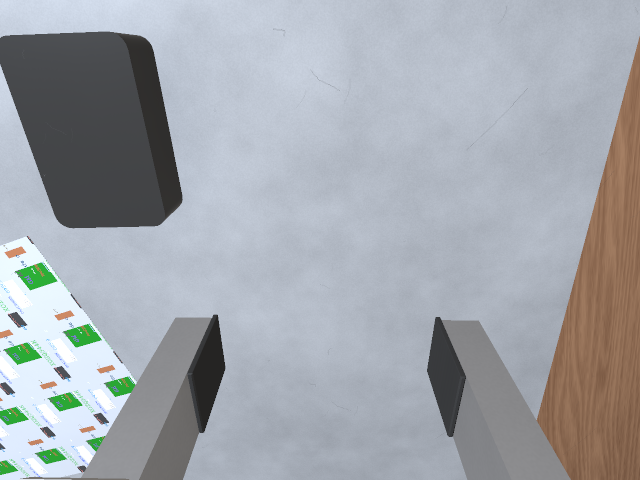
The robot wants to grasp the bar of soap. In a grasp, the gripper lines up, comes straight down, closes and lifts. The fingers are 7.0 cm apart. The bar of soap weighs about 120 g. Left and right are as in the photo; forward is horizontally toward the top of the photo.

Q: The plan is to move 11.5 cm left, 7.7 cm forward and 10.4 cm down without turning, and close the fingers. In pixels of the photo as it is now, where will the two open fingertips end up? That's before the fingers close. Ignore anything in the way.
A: [28, 78] and [167, 78]

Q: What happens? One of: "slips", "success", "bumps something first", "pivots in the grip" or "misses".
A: success
